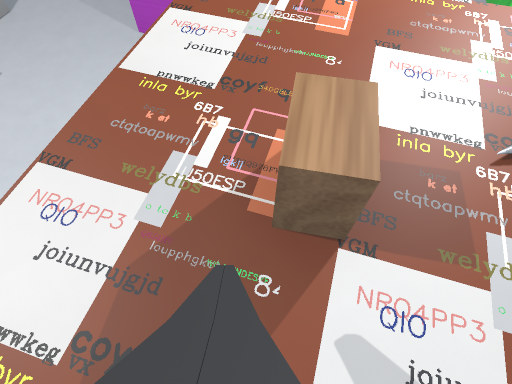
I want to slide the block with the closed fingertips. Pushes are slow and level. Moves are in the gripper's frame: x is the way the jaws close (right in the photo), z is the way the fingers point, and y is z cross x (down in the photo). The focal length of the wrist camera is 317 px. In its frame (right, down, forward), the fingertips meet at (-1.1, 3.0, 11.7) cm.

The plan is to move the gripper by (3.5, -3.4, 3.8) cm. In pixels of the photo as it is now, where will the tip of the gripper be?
(307, 163)

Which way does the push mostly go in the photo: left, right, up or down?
up

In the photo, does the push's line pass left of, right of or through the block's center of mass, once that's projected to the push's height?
Through it

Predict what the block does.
It slides along with almost no turn.
